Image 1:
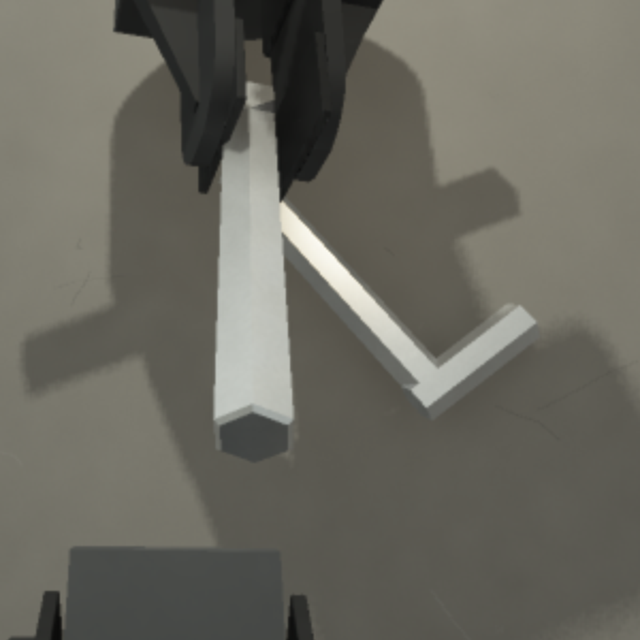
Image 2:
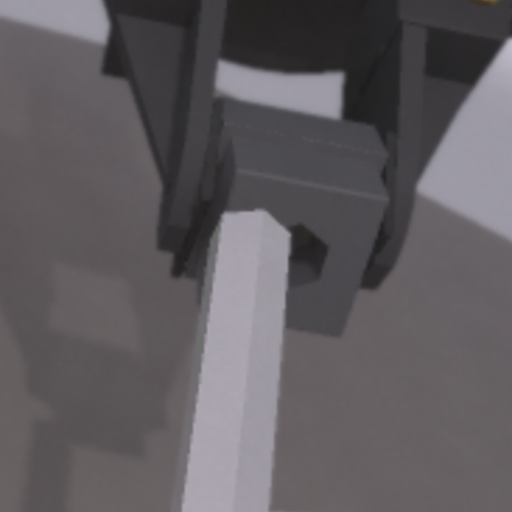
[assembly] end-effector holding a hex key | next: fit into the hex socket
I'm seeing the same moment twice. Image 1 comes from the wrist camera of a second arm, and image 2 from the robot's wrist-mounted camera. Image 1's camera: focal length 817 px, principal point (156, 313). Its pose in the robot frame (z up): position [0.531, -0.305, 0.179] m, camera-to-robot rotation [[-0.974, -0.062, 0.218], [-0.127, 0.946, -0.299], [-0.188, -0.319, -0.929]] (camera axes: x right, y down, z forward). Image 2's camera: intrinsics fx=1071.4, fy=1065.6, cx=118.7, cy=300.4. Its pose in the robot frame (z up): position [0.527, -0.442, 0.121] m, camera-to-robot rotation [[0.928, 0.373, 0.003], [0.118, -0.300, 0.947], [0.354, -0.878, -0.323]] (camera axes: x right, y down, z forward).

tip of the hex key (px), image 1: (253, 438)
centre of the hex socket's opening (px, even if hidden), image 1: (174, 568)
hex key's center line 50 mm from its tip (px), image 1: (250, 181)
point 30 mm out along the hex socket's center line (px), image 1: (176, 318)
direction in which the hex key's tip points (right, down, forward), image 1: [-0.08, 0.66, -0.75]
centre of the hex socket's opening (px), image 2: (291, 257)
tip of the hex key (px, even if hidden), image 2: (250, 233)
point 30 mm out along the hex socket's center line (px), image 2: (319, 384)
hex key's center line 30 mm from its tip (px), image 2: (226, 446)
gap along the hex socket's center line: 11.9 mm
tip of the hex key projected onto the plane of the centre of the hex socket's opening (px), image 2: (244, 193)
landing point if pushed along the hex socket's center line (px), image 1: (258, 554)
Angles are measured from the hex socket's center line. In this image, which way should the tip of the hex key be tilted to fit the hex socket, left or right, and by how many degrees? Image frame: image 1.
Right, 2 degrees
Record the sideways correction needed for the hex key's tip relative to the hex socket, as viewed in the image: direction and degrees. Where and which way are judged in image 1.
Right, 2°
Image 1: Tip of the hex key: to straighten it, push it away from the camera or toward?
Away
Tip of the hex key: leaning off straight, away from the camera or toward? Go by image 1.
Toward
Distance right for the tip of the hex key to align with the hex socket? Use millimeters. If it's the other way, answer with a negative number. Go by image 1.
-8.5
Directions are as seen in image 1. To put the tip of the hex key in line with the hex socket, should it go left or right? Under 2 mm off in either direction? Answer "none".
left
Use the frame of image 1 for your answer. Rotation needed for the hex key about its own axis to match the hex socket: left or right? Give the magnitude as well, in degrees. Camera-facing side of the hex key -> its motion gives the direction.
right, 5°
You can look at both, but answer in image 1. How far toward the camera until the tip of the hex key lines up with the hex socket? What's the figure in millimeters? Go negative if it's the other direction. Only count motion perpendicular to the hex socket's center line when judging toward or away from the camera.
-7.2
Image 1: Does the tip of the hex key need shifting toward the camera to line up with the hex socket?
no
